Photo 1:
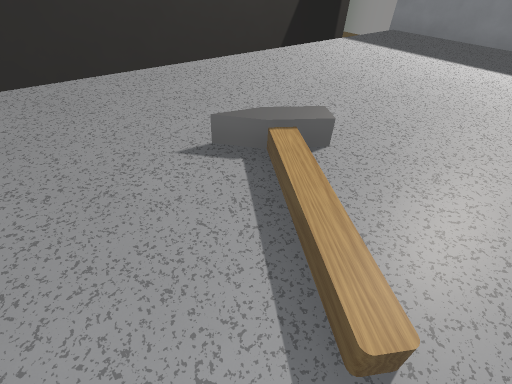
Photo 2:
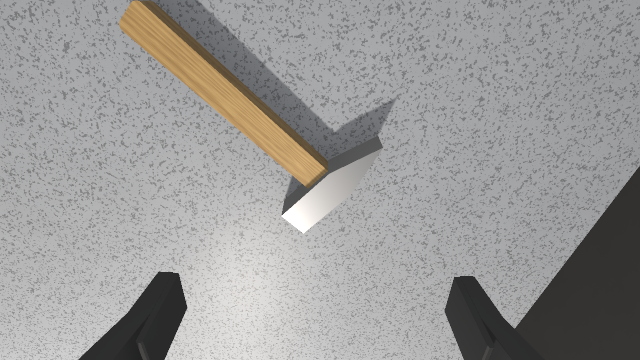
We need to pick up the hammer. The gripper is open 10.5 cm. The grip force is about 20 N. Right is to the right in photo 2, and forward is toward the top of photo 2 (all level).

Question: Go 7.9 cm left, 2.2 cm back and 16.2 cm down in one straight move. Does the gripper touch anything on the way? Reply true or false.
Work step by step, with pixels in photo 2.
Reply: Path of the gripper's tip: (316, 292) to (228, 164)
Height above the table: 16.9 cm to 0.7 cm
After 16.8 cm, a finger hits the hammer at (294, 160).
Answer: true
